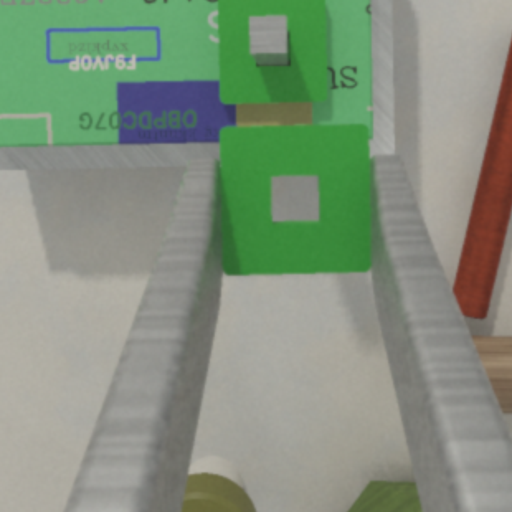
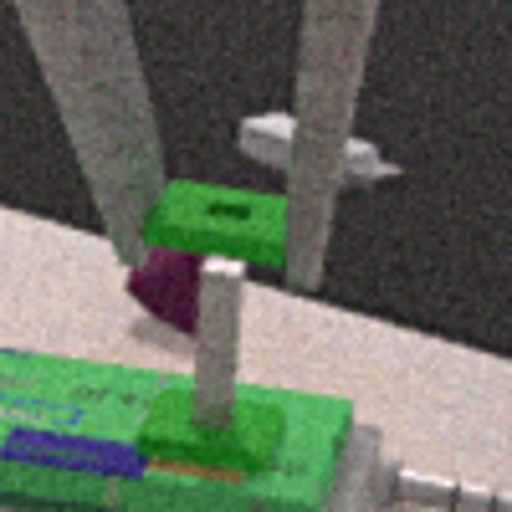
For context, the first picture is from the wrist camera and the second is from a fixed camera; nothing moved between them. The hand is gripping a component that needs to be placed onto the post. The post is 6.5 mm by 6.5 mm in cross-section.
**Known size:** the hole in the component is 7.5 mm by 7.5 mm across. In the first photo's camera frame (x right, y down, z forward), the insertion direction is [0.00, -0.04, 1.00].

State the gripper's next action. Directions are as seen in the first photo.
Move the component 4.8 mm to the left and 27.5 mm toward the top of the picture. Then slide it straight on.
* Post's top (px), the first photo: [268, 34]
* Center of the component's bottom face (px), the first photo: [295, 197]
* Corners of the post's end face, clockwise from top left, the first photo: [249, 16], [286, 15], [286, 52], [250, 53]
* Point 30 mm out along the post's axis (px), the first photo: [261, 12]
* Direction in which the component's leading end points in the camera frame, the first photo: [-0.03, -0.04, 1.00]
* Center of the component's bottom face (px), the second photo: [225, 234]
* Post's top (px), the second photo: [224, 266]
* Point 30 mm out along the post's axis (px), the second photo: [236, 102]
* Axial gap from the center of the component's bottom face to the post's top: 15.3 mm
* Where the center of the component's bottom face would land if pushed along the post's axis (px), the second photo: [218, 321]
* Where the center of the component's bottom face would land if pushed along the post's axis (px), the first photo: [295, 188]
